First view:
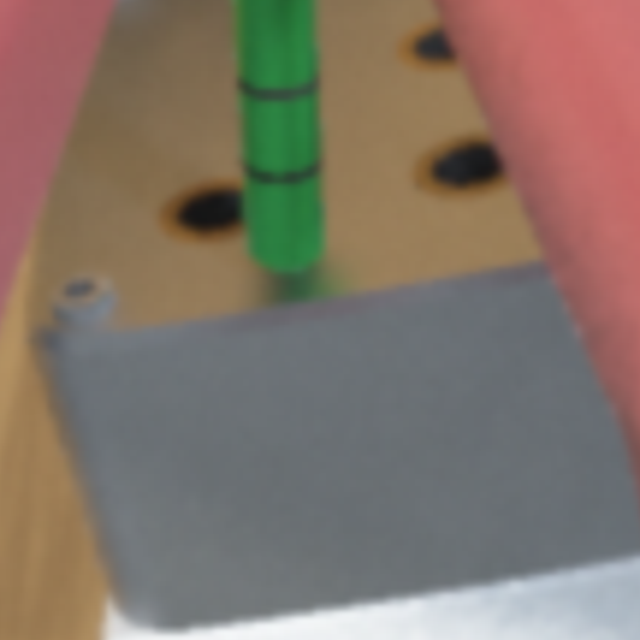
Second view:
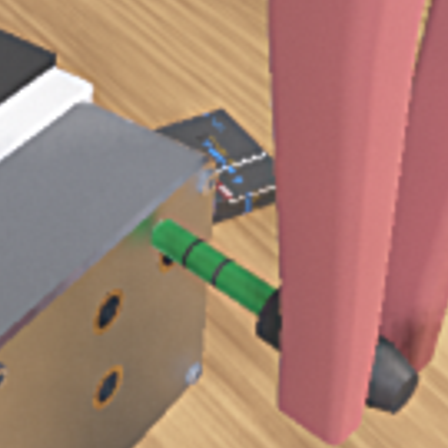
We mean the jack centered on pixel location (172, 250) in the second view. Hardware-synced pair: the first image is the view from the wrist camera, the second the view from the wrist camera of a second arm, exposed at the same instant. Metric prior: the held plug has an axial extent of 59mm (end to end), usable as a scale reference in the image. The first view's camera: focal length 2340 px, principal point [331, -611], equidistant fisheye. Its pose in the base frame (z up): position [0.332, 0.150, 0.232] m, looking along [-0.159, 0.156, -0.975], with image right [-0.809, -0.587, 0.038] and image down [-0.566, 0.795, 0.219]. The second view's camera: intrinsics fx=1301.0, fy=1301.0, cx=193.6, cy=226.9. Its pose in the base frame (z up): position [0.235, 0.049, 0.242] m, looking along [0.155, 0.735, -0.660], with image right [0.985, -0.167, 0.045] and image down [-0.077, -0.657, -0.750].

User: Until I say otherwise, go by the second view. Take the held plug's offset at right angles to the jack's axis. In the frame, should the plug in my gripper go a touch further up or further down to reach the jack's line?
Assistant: down

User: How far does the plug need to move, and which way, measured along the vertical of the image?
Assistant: 2 mm toward the bottom

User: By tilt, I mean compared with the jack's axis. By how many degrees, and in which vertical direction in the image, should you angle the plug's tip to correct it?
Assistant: 7° down

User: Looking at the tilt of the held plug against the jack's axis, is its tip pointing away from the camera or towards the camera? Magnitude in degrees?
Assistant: away, 6°

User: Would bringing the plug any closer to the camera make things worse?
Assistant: Yes

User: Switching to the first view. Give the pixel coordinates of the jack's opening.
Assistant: [216, 210]

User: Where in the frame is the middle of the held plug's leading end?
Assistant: [286, 257]

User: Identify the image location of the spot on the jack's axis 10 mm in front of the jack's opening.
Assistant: [191, 110]

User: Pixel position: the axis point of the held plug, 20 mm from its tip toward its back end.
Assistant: [276, 41]

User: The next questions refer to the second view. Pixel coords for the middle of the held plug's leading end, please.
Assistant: [159, 231]

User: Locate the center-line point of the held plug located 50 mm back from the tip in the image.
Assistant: [365, 367]

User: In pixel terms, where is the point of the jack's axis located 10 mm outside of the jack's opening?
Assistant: [213, 270]

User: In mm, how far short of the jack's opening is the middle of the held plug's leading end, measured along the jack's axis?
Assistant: 0 mm

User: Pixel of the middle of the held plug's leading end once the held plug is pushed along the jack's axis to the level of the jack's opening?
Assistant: [157, 230]

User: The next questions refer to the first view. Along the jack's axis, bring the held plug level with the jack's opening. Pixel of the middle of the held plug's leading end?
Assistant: [287, 262]
